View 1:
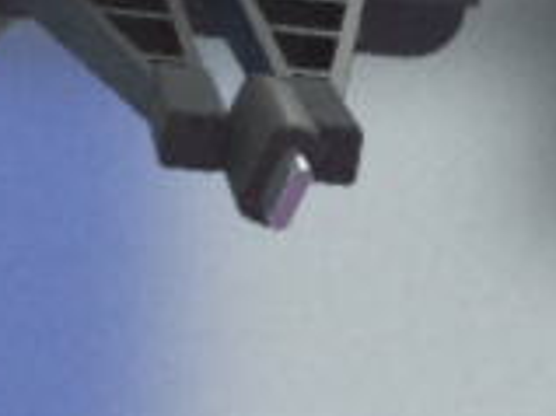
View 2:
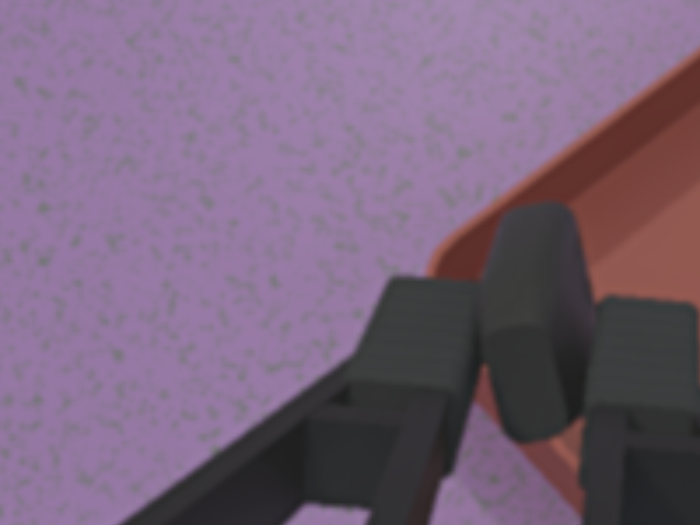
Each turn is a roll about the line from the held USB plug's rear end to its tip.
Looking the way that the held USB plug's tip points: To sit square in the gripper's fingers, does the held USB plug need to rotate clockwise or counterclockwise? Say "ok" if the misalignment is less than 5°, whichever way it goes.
clockwise
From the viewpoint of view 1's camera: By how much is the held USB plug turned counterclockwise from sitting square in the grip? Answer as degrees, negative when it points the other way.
-17
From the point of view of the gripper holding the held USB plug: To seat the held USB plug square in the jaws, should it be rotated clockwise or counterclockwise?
clockwise
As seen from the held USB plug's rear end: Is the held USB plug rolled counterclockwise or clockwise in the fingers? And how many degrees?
counterclockwise, 17°
